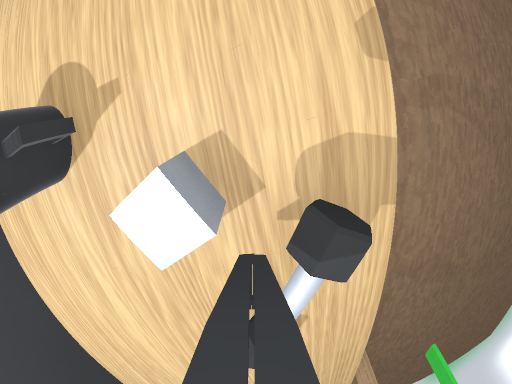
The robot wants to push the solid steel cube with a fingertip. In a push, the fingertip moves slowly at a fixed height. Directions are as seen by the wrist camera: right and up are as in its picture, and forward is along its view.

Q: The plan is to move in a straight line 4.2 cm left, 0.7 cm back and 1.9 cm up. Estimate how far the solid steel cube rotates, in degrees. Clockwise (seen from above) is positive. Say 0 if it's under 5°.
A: 0

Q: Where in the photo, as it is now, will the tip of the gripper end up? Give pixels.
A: [182, 229]

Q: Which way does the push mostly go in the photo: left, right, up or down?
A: left

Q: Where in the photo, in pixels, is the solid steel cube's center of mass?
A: [171, 208]

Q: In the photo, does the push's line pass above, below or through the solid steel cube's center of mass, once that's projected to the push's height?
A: Through it

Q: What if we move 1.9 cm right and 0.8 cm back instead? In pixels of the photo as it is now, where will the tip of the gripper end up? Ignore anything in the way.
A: [285, 261]
